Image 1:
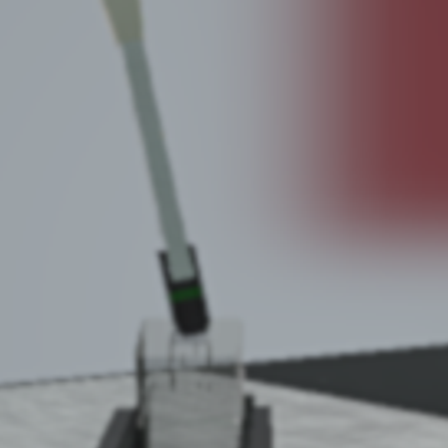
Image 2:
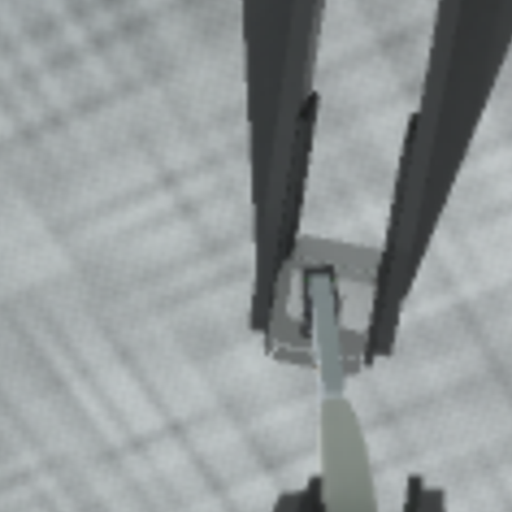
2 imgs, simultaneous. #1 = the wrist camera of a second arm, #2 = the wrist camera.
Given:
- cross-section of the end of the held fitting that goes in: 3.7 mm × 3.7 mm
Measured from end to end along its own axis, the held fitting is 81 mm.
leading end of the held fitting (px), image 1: (194, 334)
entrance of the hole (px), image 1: (189, 336)
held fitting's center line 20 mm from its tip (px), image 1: (152, 143)
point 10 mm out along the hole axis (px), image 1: (185, 249)
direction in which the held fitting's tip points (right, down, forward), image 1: [0.19, 0.97, 0.15]
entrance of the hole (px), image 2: (319, 322)
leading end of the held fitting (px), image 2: (317, 275)
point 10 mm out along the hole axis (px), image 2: (310, 341)
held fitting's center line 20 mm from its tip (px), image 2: (328, 365)
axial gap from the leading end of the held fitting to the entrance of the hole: 3 mm
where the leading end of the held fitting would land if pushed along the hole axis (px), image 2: (319, 271)
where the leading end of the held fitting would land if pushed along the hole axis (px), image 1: (195, 358)
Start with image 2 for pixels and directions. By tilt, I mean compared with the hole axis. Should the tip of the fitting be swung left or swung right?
It should be swung right.
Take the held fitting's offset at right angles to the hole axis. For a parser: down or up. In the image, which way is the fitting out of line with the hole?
up
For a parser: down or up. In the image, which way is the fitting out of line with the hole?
up
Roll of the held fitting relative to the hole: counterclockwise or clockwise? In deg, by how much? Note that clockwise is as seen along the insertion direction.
Hard to tell from this view: somewhere between 4 degrees clockwise and 29 degrees counterclockwise. I'd look again from closer, or from another side.
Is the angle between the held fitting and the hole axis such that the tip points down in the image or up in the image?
up
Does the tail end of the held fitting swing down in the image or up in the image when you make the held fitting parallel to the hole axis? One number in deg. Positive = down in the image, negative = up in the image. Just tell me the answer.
-17
